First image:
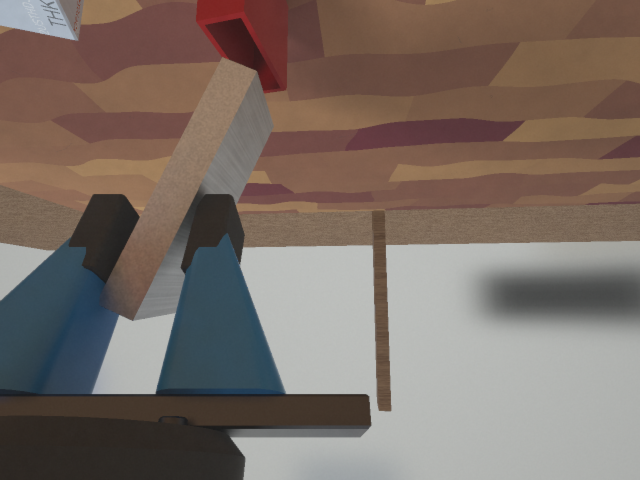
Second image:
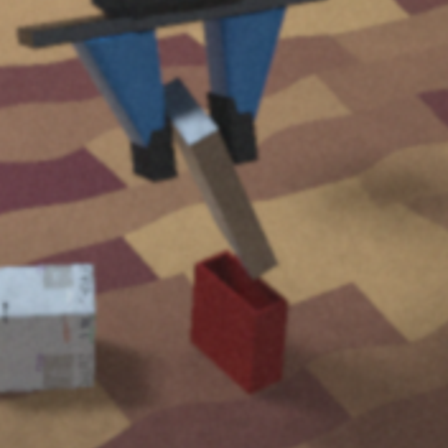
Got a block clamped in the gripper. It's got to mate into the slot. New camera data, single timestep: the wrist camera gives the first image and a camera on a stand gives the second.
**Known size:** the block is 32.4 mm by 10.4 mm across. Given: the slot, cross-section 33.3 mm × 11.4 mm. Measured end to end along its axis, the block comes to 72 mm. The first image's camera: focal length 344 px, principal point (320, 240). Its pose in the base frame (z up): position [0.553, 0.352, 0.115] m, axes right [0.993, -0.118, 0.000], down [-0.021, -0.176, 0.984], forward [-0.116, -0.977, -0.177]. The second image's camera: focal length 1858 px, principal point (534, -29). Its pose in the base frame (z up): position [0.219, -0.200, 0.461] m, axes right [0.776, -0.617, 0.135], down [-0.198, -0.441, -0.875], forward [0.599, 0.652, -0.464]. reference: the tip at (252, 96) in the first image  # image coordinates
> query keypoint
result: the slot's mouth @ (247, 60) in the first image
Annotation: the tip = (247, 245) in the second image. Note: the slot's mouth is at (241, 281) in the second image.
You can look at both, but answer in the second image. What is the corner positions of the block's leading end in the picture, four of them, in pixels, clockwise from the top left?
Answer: (216, 225), (241, 211), (279, 264), (253, 280)
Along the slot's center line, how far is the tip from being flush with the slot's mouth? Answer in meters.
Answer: 0.0143 m
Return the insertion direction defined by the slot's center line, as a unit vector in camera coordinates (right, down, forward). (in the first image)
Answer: [0.00, -0.98, 0.18]
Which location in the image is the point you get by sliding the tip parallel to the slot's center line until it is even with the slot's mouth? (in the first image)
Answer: (253, 56)
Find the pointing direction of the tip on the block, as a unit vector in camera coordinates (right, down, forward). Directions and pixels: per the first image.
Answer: [0.40, -0.91, 0.12]
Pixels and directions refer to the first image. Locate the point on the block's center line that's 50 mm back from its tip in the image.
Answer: (181, 238)
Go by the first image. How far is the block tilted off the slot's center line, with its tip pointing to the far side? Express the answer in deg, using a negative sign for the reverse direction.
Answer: -8
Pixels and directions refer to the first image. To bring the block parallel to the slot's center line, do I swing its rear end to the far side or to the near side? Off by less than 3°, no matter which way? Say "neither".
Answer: near side
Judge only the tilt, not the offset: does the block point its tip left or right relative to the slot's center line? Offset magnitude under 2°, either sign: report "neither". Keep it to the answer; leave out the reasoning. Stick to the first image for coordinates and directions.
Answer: right
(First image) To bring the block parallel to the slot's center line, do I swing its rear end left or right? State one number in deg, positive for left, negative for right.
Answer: -22
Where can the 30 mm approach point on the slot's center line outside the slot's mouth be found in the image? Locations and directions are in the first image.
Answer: (244, 145)
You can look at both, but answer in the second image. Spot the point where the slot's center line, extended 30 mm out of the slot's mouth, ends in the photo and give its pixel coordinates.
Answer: (246, 214)
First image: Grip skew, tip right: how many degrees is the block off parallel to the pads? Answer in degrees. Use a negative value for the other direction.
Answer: 24
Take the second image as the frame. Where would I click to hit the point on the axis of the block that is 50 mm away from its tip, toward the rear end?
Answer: (204, 153)
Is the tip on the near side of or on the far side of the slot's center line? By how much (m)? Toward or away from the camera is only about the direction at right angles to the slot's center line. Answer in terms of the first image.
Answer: near side, 0.0025 m
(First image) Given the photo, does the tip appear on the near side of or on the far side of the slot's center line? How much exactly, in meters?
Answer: near side, 0.0025 m
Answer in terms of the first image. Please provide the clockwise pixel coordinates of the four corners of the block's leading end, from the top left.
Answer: (222, 56), (257, 70), (274, 125), (248, 115)
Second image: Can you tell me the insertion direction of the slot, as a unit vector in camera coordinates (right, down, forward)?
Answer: [-0.13, 0.88, 0.46]
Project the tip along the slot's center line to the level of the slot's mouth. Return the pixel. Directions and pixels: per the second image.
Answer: (245, 276)
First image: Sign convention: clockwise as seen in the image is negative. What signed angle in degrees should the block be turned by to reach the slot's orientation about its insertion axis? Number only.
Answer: 13
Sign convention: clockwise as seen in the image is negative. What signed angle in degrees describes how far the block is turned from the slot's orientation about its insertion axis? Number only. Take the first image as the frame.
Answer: -13
